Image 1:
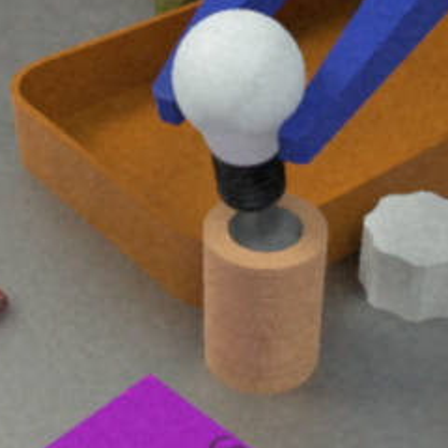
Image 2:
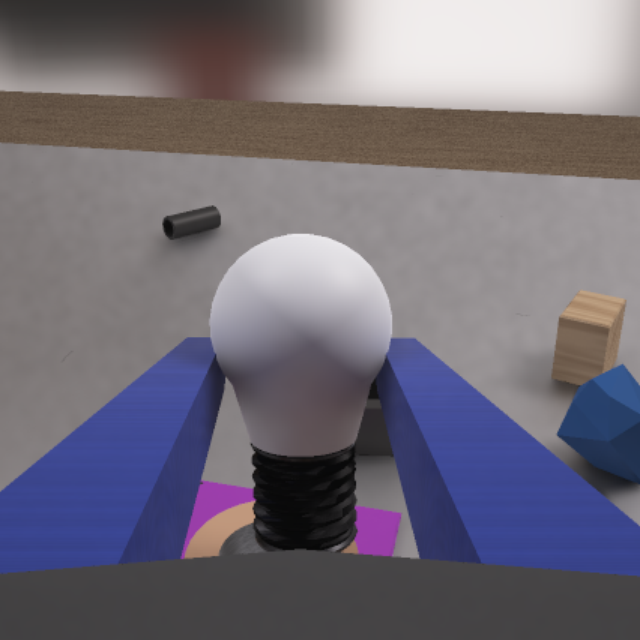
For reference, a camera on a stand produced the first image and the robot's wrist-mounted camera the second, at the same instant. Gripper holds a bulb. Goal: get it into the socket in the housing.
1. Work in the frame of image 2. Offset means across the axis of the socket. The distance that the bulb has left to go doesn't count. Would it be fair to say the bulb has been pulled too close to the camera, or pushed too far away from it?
pulled

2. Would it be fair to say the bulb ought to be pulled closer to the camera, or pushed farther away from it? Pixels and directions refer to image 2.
pushed

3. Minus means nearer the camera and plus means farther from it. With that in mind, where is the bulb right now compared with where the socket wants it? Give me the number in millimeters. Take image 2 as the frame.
-3.8 mm

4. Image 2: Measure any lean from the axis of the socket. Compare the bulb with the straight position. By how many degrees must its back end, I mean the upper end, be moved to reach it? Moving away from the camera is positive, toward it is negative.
-13°

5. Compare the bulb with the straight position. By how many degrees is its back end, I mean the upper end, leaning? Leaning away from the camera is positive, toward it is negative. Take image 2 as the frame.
+13°

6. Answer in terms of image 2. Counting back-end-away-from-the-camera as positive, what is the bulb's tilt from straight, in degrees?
13 degrees

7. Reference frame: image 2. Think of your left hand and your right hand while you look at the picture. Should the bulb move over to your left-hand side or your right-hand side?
It should move over to the left-hand side.
